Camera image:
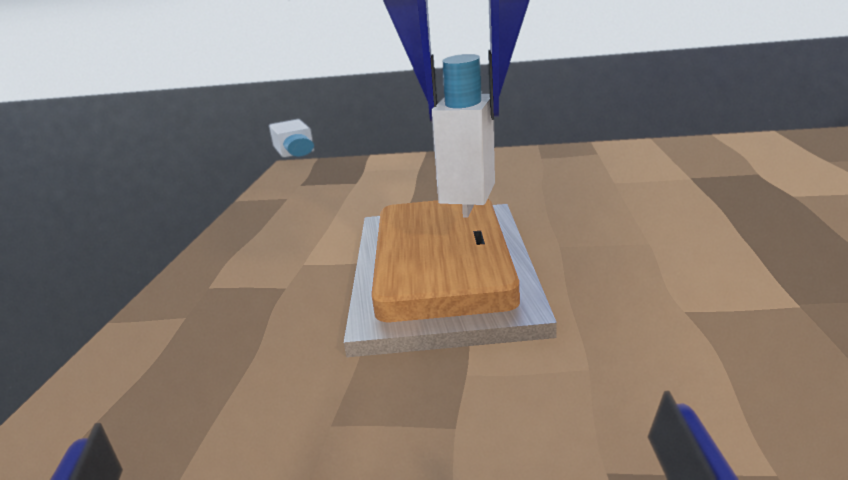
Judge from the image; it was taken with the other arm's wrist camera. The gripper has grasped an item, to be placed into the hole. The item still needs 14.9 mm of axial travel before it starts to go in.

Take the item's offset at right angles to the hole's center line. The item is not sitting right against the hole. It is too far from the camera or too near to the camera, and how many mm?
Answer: Too near to the camera, by 5 mm.
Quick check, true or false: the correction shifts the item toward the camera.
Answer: False
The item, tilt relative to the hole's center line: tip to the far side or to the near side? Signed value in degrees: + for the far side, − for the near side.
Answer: +1
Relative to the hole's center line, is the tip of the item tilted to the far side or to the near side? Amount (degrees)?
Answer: Far side, 1 degree
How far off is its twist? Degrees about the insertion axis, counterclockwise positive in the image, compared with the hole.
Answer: -17
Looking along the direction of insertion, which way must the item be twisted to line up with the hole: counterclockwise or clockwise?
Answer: counterclockwise
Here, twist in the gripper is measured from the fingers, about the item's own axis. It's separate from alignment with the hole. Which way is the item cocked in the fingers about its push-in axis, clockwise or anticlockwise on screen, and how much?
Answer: clockwise, 13°
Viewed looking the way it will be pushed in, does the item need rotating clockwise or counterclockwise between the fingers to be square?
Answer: counterclockwise
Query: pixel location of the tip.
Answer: [468, 211]
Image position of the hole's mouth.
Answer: [478, 237]
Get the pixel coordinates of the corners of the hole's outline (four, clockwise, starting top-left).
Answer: [473, 231], [480, 230], [484, 244], [477, 244]
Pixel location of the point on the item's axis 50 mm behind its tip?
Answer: [462, 94]
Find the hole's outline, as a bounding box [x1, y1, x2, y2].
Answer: [473, 230, 484, 244]
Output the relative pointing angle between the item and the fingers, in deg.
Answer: 0 degrees
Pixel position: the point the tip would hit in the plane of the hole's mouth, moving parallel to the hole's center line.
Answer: [470, 242]
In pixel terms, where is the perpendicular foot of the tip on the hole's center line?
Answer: [477, 206]
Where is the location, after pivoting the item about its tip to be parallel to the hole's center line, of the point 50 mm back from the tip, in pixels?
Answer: [460, 94]
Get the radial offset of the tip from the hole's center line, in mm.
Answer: 6 mm
